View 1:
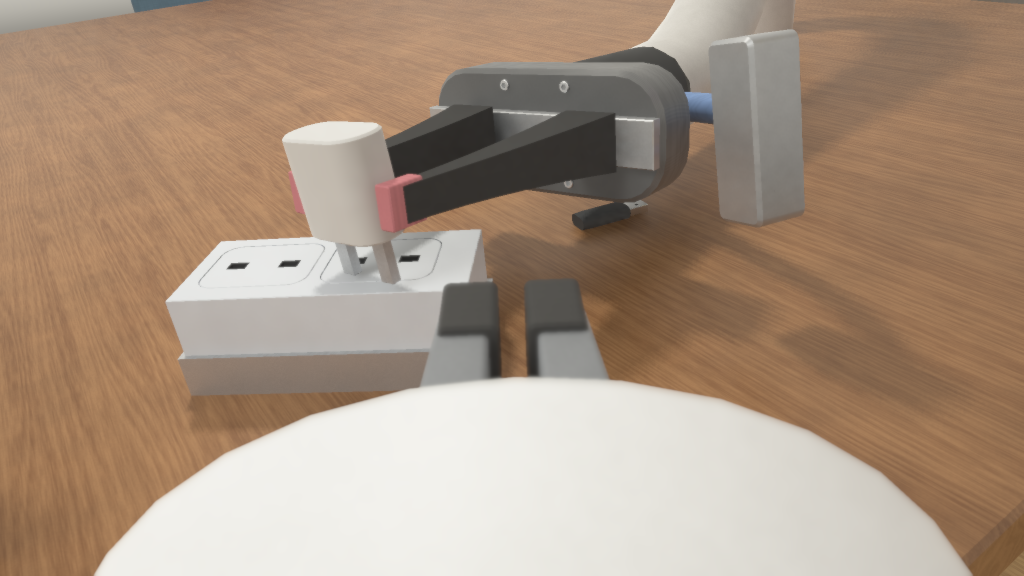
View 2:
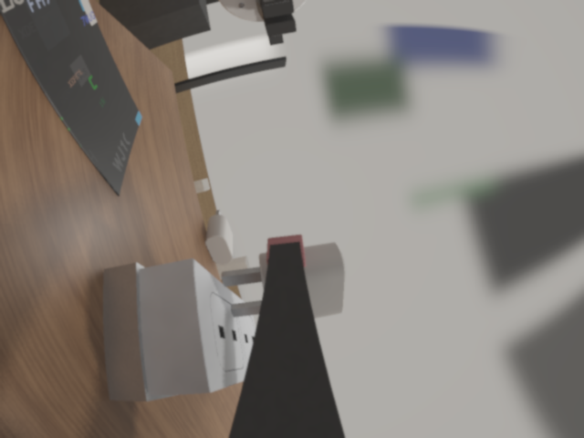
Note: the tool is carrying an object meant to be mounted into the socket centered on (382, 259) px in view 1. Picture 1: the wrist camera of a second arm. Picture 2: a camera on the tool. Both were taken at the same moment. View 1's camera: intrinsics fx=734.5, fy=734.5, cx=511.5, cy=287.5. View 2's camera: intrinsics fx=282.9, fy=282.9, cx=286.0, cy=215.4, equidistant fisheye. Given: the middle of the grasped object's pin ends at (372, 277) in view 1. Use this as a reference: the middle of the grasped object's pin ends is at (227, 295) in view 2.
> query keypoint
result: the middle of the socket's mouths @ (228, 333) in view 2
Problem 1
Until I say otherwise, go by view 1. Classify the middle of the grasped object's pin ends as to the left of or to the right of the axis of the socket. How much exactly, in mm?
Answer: 5 mm left

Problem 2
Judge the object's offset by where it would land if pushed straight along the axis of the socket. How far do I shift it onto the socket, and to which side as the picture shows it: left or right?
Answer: 5 mm to the right

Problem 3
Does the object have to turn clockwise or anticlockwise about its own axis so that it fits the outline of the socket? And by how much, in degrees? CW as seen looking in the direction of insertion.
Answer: 33.8 degrees anticlockwise

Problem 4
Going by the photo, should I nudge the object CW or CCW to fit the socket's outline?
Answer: Nudge it 33.8° CCW.

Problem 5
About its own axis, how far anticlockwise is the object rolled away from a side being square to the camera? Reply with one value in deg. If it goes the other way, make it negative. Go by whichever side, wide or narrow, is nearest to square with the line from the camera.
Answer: 35.6

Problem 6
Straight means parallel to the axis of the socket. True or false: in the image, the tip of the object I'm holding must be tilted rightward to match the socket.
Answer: False

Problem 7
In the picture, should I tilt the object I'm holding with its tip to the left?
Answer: Yes

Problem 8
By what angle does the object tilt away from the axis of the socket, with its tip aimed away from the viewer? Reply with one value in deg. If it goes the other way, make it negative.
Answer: -4.0

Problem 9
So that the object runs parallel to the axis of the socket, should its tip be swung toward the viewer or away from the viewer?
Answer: Away

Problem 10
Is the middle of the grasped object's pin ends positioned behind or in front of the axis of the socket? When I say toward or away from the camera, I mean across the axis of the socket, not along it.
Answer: In front

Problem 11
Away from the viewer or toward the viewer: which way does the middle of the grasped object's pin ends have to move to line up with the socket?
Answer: Away
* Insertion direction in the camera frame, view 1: [0.08, 0.87, 0.49]
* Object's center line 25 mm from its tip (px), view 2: (276, 289)
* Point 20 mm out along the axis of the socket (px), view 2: (268, 326)
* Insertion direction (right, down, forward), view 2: [-0.98, 0.22, -0.02]
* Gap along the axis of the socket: 2 mm
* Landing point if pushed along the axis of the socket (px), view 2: (222, 296)
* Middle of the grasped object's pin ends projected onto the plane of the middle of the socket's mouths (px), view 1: (373, 282)

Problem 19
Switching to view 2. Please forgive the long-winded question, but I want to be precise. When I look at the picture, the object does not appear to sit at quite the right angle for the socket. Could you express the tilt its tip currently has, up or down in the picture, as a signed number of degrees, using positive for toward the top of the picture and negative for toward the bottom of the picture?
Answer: +3.4°

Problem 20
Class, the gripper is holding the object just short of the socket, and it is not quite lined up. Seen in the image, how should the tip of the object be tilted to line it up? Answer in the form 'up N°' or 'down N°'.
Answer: down 3.4°
